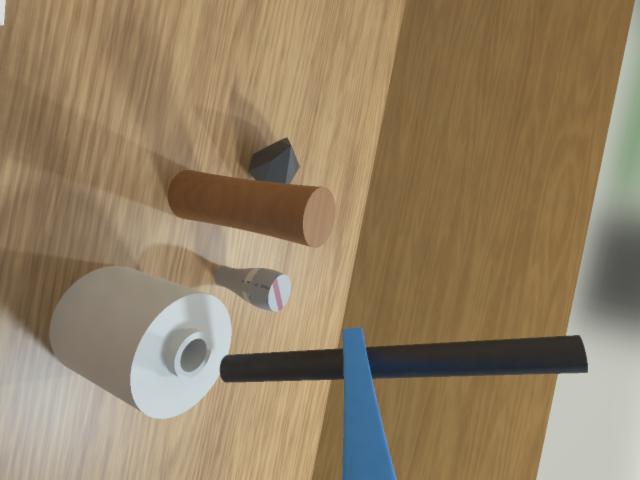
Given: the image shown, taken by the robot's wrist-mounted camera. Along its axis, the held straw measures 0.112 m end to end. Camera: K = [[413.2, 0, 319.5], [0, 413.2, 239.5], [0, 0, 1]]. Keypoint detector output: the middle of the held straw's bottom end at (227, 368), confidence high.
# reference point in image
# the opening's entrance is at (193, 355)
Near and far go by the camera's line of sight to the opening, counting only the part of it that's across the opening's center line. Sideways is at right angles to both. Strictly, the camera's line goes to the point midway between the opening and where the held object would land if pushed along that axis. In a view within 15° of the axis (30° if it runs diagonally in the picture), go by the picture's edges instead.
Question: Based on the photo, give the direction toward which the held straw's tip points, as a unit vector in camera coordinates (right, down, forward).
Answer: [-0.92, 0.15, 0.36]

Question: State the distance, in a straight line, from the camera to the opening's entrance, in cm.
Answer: 15.2 cm

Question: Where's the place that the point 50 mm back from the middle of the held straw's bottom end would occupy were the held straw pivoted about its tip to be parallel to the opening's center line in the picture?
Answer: (349, 422)

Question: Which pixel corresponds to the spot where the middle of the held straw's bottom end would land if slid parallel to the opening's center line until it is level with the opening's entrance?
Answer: (218, 364)

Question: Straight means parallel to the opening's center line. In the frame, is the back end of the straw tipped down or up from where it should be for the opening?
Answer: up

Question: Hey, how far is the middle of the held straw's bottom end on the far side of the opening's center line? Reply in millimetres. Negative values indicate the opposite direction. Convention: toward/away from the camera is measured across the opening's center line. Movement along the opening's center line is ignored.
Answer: +14.8
